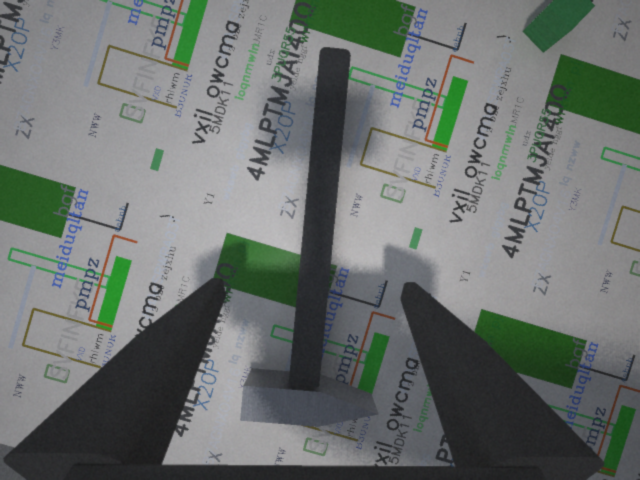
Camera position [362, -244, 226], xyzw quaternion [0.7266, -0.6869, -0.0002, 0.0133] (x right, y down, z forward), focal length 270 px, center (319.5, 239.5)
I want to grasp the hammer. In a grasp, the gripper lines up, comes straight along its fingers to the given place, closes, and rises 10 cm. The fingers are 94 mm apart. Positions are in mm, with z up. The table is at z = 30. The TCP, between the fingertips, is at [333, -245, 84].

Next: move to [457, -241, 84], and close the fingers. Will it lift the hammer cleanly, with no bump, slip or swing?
No

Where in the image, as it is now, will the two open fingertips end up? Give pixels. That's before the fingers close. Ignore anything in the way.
[230, 49] and [410, 55]

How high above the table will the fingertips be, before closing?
54 mm
